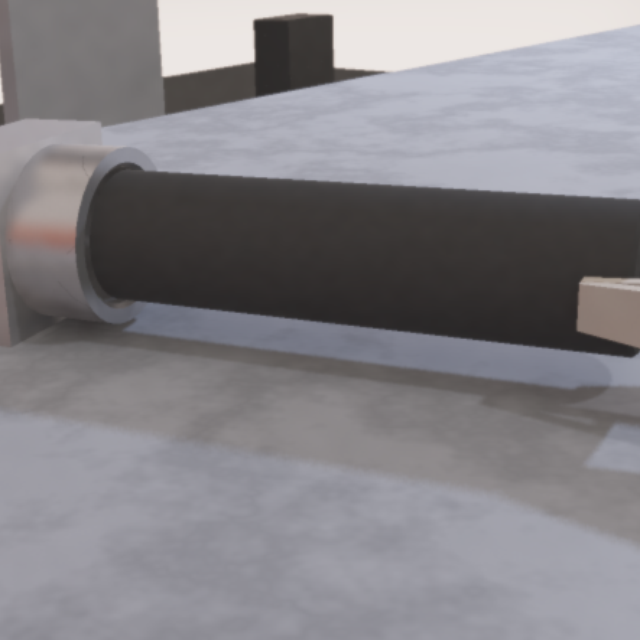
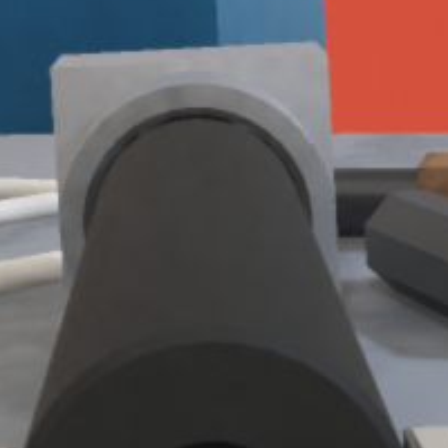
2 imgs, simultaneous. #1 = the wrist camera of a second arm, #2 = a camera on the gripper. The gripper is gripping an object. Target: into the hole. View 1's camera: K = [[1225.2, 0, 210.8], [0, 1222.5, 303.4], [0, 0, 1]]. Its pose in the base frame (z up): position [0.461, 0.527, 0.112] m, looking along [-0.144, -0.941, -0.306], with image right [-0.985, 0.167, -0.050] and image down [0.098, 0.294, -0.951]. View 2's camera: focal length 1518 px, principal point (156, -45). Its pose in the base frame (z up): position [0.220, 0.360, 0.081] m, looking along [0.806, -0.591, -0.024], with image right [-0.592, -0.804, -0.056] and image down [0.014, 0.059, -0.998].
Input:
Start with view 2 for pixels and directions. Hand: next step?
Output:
It's lined up and straight, so push it straight in.
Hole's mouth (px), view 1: (124, 235)
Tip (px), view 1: (125, 234)
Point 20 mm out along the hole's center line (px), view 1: (188, 241)
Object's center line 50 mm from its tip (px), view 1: (290, 248)
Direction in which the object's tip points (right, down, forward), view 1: [-0.88, -0.10, 0.46]
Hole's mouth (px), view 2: (197, 221)
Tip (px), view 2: (197, 220)
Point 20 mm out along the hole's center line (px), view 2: (199, 246)
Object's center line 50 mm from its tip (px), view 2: (201, 288)
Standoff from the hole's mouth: 0.2 mm
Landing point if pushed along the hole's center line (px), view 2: (197, 219)
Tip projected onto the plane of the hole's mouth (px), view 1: (125, 234)

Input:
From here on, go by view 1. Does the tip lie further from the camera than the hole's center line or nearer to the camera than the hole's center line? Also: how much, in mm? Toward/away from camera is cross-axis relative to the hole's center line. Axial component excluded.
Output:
0.0 mm
